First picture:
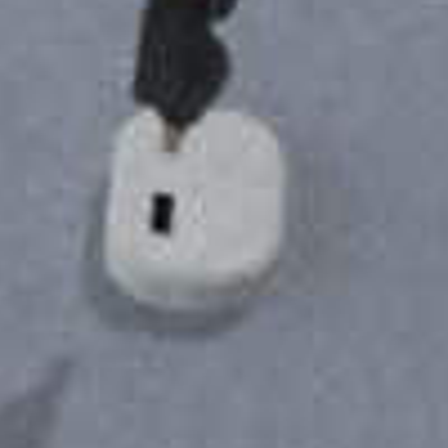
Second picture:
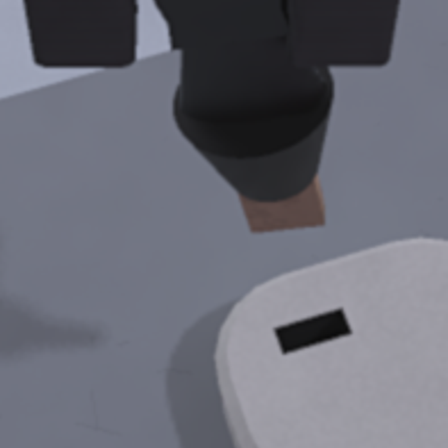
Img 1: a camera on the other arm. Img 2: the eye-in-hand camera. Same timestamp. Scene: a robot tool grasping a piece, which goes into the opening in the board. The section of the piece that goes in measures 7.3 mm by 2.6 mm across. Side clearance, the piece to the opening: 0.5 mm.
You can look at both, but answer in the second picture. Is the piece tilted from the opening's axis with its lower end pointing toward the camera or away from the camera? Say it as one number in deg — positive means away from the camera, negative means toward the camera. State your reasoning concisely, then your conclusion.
If it were straight, the piece would be seen about 33° from end-on
It's seen about 32° from end-on
Its rear end leans 33 - 32 = 1° toward the camera, so its lower end points away from the camera
Answer: 1
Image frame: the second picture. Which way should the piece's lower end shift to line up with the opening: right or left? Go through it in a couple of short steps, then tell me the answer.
Lower end at [288, 218], opening at [312, 331]
Gap along the axis ≈ 24.6 mm
Pushed straight in, it lands at [296, 336]
Its miss has a component of 16.6 px left
Scale that way ≈ 8.84 px/mm
Offset = 16.6 / 8.84 = 1.9 mm
Answer: Right
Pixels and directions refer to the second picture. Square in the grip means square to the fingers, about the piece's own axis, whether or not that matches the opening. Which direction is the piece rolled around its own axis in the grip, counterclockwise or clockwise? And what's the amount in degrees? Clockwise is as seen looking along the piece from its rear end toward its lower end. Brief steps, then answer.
Across its lower end, its midline runs from [251, 222] to [325, 214]
Square in the fingers, that would run from [251, 222] to [325, 214]
So it's rolled about 0°
Answer: 0°
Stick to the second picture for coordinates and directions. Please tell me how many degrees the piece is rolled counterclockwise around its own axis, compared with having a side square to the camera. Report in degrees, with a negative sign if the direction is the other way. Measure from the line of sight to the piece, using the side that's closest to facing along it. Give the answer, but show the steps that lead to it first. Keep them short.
Across its lower end, its midline runs from [251, 222] to [325, 214]
Square to the camera, that would run from [252, 229] to [324, 208]
So it's rolled about 12° clockwise
Answer: -12
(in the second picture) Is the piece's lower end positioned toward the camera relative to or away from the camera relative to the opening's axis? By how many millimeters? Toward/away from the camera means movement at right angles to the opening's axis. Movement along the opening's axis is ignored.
Toward, 0.6 mm
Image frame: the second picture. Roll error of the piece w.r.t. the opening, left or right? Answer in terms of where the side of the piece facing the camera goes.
Left
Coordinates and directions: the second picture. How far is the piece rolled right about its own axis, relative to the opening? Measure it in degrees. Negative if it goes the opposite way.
-16
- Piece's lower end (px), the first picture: [175, 135]
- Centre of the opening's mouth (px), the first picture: [162, 213]
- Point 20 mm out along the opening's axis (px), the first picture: [173, 143]
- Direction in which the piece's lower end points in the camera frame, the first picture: [-0.06, 0.41, 0.91]
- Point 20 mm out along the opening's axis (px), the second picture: [308, 237]
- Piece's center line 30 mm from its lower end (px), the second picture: [231, 23]
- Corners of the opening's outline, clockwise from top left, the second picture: [272, 328], [342, 307], [352, 334], [282, 355]
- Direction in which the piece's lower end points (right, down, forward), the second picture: [0.19, 0.46, 0.87]
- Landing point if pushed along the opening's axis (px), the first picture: [161, 223]
